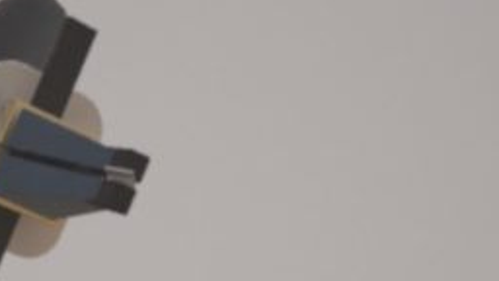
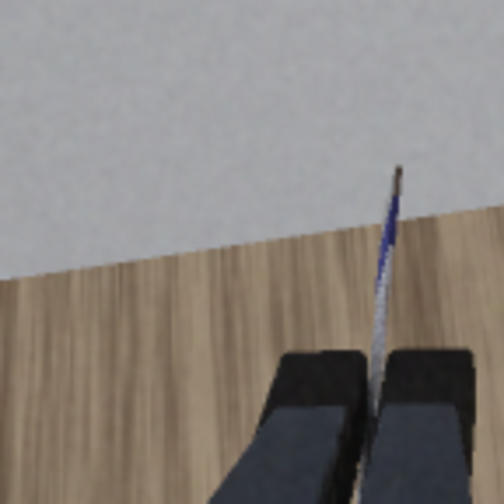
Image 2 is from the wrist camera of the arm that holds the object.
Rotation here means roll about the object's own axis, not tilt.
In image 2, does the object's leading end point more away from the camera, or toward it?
Away
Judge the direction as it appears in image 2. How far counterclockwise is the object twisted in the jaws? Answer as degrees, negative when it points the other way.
-13
